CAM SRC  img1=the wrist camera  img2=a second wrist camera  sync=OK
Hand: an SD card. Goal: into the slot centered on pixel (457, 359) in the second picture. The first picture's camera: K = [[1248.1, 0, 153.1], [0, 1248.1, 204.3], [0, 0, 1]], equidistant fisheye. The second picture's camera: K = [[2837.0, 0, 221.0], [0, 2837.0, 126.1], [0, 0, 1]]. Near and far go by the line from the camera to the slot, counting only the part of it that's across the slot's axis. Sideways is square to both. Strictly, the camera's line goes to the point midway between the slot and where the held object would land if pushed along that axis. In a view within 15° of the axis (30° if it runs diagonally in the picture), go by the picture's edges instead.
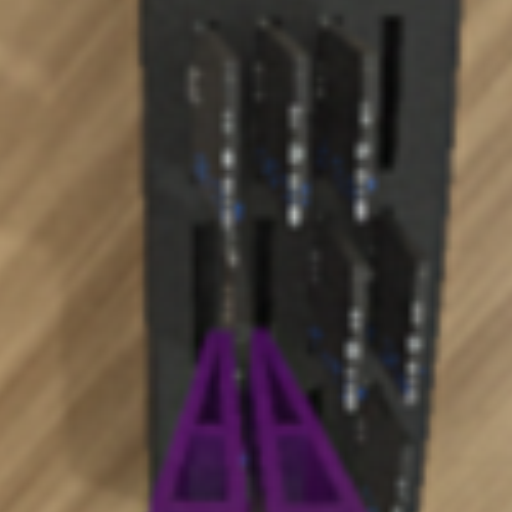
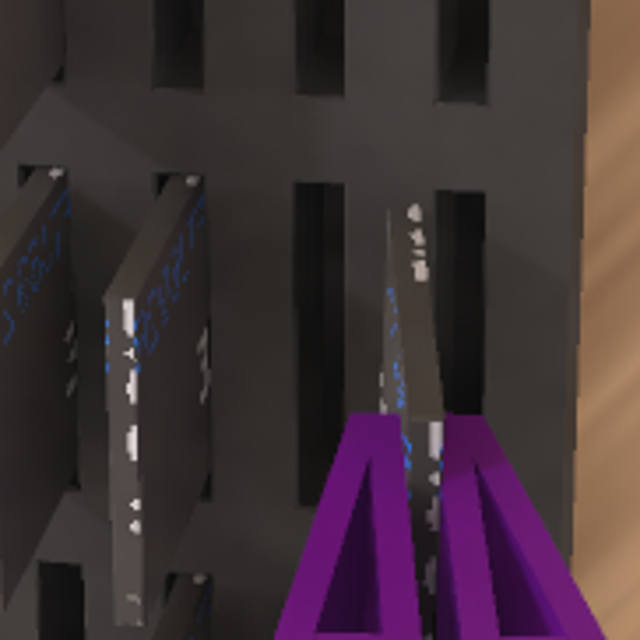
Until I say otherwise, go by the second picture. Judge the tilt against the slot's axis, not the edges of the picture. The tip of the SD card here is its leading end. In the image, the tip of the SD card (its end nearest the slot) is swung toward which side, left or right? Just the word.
left
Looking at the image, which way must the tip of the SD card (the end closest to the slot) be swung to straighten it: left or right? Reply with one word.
right
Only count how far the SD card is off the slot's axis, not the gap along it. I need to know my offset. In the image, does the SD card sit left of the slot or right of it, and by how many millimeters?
Left of it, 4.0 mm
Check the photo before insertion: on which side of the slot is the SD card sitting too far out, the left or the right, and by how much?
The left, 4.0 mm
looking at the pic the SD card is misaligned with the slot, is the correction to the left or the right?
to the right
